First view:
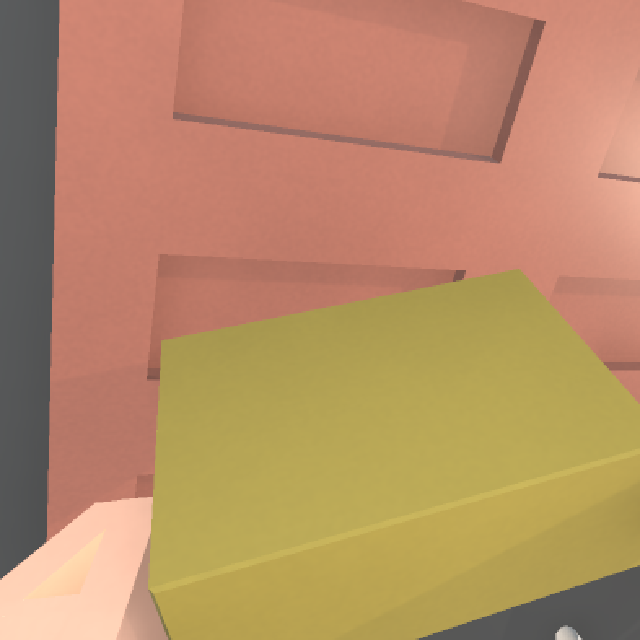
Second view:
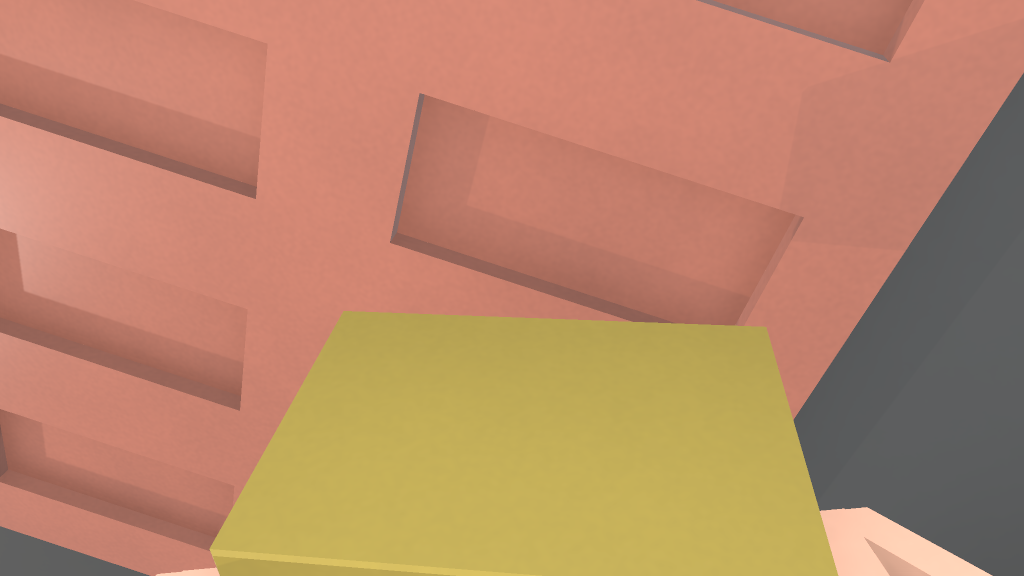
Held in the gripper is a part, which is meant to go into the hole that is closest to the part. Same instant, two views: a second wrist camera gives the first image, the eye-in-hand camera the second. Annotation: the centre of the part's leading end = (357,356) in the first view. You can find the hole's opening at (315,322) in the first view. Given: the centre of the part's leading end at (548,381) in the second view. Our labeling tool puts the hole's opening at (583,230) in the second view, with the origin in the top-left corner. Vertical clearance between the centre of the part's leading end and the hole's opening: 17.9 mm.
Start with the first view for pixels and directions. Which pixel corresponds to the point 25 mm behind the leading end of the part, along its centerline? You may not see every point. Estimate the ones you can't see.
(428,548)
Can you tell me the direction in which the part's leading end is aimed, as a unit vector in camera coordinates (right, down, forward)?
[-0.29, -0.46, 0.84]
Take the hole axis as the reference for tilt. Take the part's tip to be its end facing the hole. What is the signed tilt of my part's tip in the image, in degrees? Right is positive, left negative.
3°
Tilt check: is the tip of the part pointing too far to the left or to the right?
right
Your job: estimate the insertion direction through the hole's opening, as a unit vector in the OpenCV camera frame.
[-0.34, -0.46, 0.82]
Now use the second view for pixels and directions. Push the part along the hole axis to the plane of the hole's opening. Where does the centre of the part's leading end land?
(569,285)
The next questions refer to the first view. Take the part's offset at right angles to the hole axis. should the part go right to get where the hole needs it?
no
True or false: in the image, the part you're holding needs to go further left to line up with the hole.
True
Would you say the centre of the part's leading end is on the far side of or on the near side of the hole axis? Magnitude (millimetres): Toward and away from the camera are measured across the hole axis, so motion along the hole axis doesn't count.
Near side, 7 mm
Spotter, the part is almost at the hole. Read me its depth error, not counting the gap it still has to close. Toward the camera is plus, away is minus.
+7 mm
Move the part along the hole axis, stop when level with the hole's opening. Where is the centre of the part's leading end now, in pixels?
(320,276)
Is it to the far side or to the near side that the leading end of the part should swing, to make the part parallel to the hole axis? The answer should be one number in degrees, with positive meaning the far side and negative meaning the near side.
-1
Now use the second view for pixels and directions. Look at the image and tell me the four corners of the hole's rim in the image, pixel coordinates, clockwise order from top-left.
(419,92), (804,217), (728,353), (389,242)
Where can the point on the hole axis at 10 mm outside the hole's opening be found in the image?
(574,276)
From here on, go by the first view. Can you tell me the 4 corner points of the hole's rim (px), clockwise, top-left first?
(159,253), (466,270), (432,374), (146,380)
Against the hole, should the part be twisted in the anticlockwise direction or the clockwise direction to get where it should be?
clockwise
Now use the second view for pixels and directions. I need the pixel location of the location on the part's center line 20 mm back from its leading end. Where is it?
(526,555)
